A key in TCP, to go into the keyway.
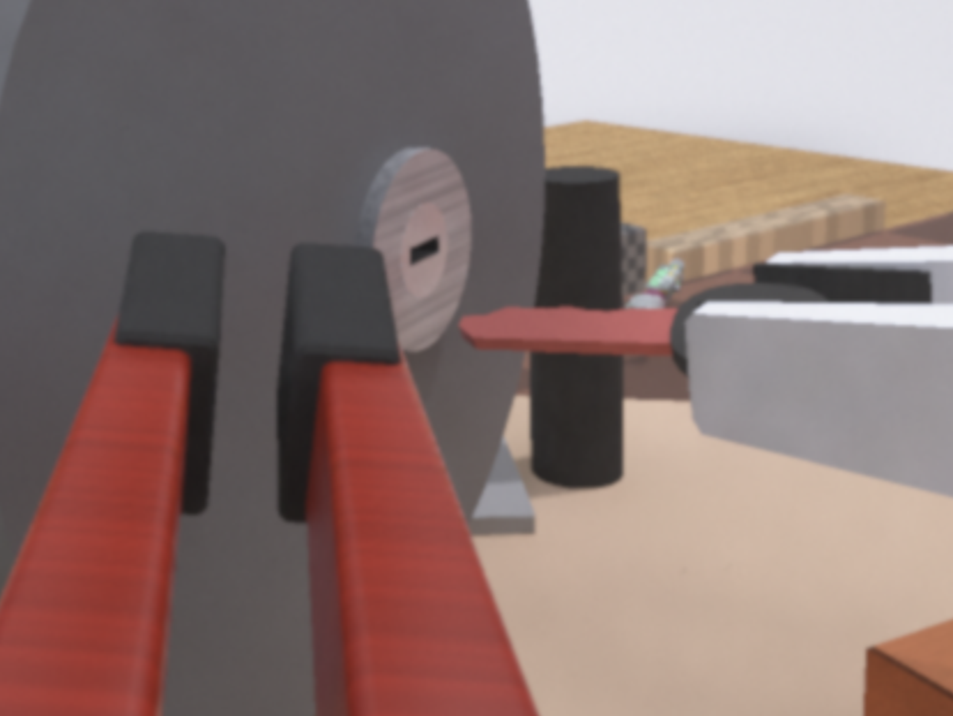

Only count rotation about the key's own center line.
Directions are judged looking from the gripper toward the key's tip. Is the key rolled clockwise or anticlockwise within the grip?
Anticlockwise
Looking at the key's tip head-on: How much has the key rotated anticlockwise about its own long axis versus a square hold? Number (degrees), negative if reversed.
-18
